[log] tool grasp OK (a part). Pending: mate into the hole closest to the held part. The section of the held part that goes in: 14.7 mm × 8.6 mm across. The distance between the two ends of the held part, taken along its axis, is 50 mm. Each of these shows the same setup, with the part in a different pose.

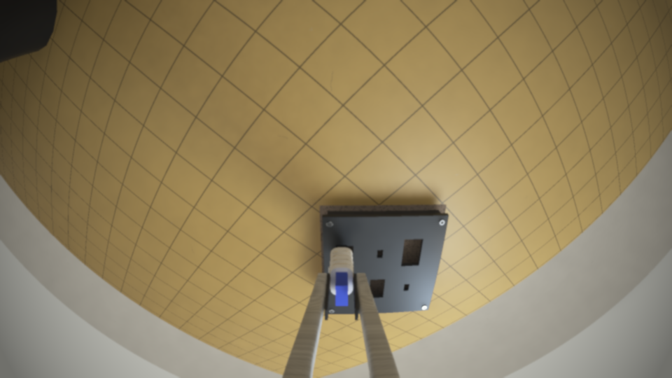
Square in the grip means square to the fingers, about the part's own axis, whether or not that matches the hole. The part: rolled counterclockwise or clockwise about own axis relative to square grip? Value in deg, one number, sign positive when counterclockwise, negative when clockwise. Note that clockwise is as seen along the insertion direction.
0

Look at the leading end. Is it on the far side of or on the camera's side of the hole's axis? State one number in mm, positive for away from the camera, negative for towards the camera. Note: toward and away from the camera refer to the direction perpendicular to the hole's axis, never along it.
-4

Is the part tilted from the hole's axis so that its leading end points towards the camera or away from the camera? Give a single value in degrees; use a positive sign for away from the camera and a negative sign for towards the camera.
-1

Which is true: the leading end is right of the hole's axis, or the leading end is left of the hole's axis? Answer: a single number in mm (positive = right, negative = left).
-4

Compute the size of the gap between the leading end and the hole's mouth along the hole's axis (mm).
2 mm

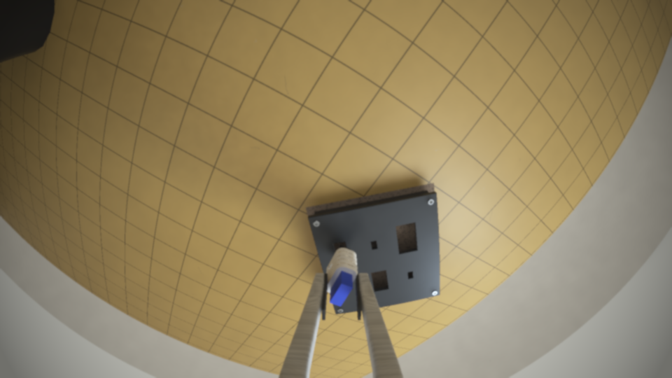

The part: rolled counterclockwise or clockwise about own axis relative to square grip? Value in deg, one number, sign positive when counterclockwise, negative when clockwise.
-25

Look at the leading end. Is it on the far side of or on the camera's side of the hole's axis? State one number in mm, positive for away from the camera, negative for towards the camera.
0

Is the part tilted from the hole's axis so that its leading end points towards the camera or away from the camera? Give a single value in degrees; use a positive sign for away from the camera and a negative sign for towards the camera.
0

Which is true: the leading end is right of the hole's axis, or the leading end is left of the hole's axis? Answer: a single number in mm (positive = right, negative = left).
0

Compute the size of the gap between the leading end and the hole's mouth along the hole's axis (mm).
2 mm

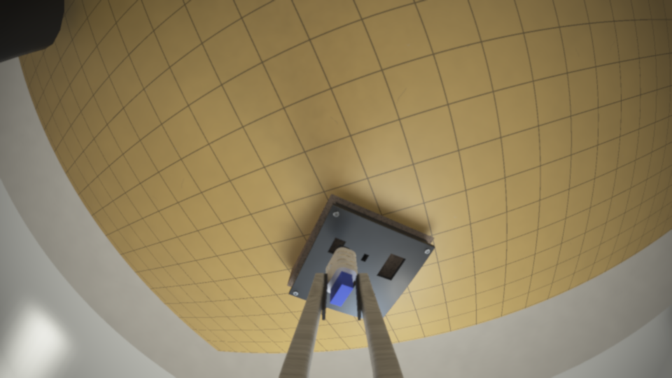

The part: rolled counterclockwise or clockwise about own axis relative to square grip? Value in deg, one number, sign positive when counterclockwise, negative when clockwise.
-25

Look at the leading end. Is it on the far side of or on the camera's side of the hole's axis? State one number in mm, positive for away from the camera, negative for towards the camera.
-4

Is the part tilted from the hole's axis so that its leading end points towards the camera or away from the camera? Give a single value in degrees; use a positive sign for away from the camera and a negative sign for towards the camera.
-1

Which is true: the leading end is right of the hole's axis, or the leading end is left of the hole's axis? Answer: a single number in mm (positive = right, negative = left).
3

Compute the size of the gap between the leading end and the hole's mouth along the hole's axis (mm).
14 mm

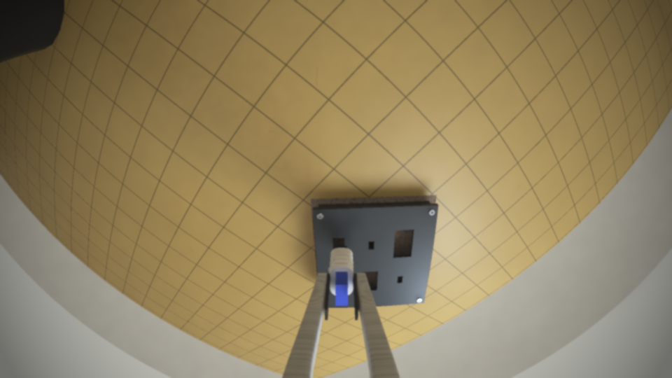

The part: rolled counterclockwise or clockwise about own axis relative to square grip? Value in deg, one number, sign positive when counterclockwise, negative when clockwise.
0

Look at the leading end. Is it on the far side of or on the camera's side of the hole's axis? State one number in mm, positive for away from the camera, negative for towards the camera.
1

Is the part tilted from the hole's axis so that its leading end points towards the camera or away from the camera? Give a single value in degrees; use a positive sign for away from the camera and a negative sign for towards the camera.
0

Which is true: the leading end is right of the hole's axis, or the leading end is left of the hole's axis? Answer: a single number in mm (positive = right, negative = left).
2

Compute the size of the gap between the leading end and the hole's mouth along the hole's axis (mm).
8 mm

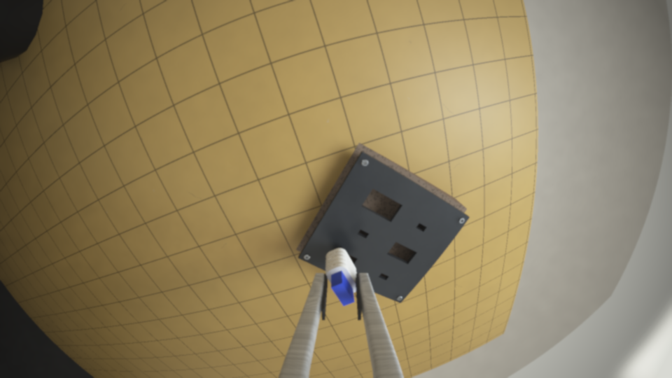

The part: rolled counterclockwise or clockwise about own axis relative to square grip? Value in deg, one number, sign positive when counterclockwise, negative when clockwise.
26

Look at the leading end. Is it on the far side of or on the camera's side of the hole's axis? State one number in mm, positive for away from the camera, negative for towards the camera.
-6

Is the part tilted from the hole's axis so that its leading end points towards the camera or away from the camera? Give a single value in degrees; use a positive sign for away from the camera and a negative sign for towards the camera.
1

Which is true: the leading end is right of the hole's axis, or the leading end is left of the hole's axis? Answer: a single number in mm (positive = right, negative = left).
-4

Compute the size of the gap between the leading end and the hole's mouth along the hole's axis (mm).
1 mm

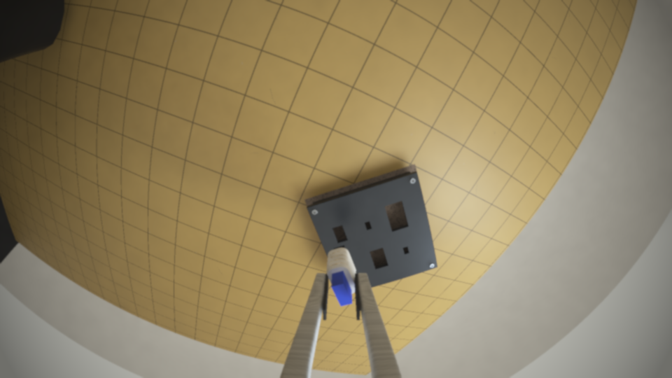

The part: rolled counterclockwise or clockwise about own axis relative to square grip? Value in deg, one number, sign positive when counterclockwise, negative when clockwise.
19

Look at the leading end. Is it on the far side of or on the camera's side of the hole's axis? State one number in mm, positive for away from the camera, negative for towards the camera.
-1

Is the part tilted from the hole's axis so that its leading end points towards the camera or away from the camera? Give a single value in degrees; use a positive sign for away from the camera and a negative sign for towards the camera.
0

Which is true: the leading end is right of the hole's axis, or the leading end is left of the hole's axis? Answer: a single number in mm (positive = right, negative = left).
2

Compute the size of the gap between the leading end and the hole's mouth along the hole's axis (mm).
32 mm
